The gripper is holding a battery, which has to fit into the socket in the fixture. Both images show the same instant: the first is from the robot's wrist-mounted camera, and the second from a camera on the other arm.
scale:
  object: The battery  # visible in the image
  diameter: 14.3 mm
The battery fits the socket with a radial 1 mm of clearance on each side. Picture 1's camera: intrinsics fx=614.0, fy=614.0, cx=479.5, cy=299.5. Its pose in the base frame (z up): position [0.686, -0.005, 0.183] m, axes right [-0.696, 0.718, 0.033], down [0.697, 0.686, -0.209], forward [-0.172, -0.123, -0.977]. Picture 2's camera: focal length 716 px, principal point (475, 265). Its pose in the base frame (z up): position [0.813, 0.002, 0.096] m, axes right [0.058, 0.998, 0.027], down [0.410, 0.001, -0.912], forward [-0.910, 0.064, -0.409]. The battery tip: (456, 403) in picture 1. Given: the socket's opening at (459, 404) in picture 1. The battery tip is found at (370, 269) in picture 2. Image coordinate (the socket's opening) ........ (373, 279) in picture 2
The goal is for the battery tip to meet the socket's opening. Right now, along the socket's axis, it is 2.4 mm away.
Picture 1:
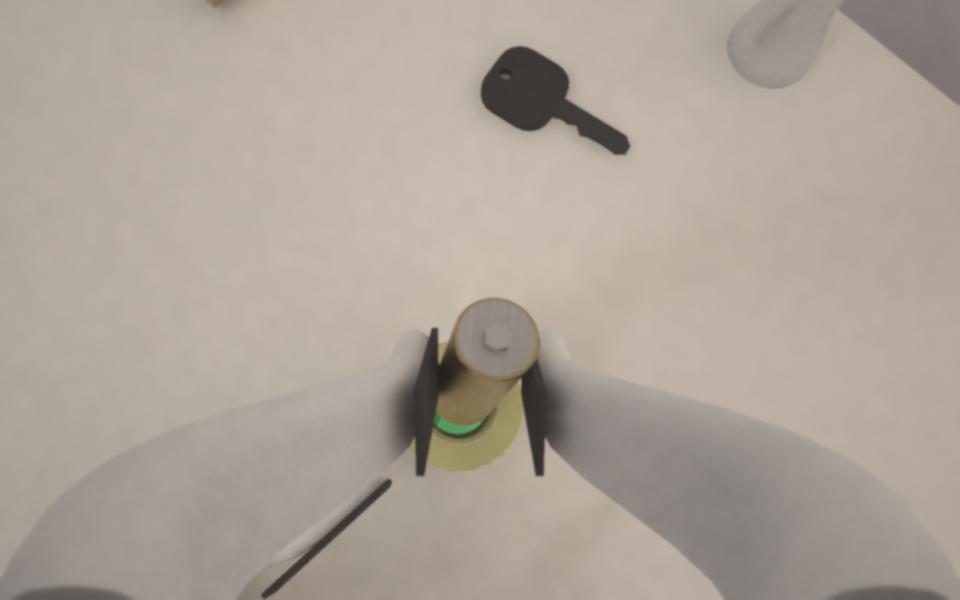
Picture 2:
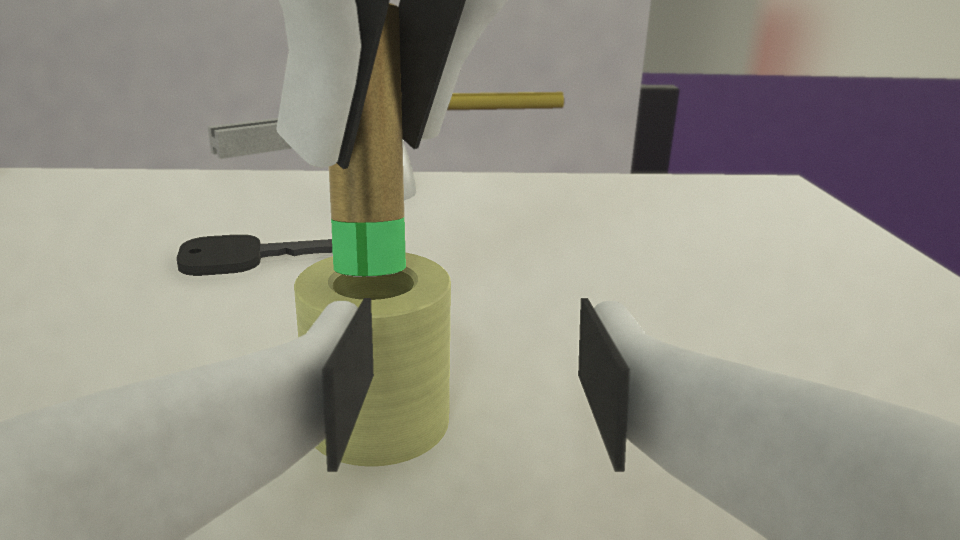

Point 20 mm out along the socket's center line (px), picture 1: (459, 400)
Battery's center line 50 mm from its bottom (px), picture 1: (497, 337)
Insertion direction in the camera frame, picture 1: [-0.03, 0.21, 0.98]
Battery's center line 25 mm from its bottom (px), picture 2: (365, 142)
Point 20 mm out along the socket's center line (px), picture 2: (370, 184)
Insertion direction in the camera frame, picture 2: [-0.03, 0.91, 0.41]
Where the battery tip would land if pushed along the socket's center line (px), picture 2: (370, 280)
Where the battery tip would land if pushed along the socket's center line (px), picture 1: (456, 403)
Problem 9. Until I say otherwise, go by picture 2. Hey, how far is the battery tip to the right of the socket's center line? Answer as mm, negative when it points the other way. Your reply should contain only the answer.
-0.6
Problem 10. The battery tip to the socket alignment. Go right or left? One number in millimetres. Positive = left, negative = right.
-0.6
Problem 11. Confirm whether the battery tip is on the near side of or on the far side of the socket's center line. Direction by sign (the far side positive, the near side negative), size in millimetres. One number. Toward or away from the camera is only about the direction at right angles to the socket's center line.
-0.3
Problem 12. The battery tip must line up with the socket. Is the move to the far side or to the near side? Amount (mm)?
Far side, 0.3 mm
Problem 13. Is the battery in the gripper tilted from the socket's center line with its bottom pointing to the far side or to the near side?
Near side
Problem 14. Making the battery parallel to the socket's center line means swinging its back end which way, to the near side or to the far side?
Near side
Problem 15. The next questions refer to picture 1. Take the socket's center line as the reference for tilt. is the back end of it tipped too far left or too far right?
right
